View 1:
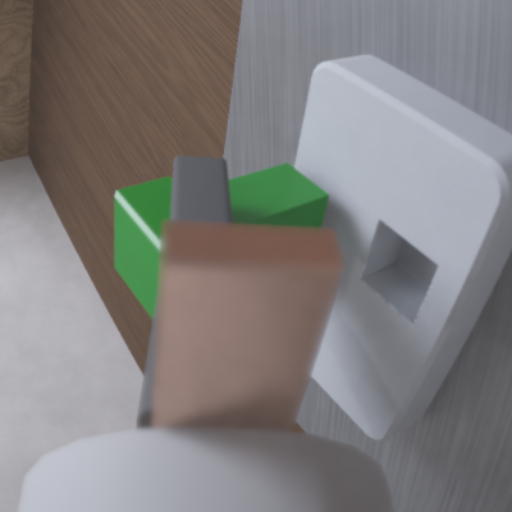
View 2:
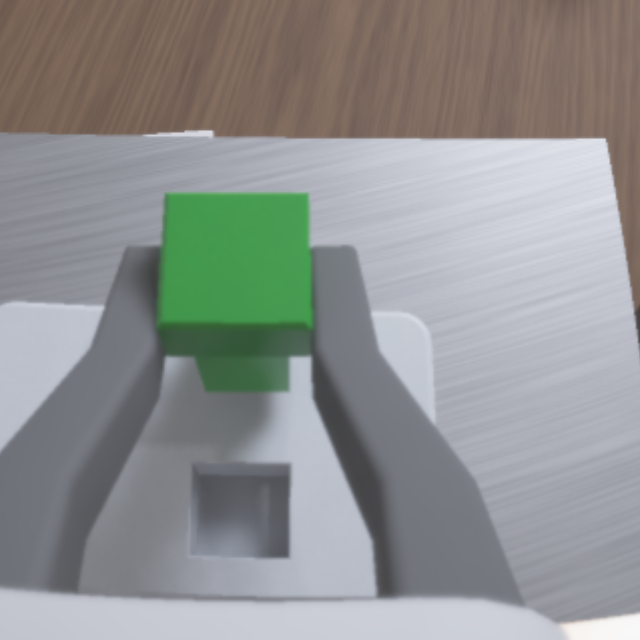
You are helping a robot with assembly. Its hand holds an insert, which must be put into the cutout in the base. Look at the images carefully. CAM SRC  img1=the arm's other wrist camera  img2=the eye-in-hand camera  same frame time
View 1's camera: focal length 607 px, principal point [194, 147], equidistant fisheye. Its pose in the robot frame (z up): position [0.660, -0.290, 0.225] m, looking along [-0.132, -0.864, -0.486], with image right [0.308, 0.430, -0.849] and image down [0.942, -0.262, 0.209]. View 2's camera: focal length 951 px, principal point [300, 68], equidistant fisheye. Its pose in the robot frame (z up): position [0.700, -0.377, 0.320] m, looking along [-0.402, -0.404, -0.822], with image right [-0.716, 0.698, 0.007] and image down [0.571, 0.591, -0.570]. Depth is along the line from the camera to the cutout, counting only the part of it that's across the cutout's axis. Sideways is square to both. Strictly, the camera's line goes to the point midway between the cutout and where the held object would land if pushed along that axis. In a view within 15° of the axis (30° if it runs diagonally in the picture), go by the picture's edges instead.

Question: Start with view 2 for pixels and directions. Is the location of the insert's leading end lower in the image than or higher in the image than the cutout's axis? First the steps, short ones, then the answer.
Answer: Leading end at [248, 354], cutout at [239, 510]
Gap along the axis ≈ 3.5 mm
Pushed straight in, it lands at [248, 358]
Its miss has a component of 151.8 px toward the top of the picture
Scale that way ≈ 4.35 px/mm
Offset = 151.8 / 4.35 = 34.9 mm
Answer: higher
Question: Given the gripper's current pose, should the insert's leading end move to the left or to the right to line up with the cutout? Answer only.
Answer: left
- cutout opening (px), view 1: [396, 273]
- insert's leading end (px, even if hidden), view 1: [305, 203]
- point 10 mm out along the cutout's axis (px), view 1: [371, 286]
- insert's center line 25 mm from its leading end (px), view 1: [235, 227]
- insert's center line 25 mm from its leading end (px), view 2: [243, 316]
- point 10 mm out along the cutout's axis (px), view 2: [237, 503]
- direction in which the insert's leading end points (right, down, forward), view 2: [-0.01, 0.57, 0.82]
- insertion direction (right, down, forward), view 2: [-0.01, 0.57, 0.82]
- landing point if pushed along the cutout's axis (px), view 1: [313, 200]
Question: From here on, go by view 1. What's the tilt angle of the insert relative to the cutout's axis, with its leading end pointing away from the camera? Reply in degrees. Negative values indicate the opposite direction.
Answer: 0
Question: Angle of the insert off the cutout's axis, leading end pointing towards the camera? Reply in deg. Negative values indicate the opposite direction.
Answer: 0
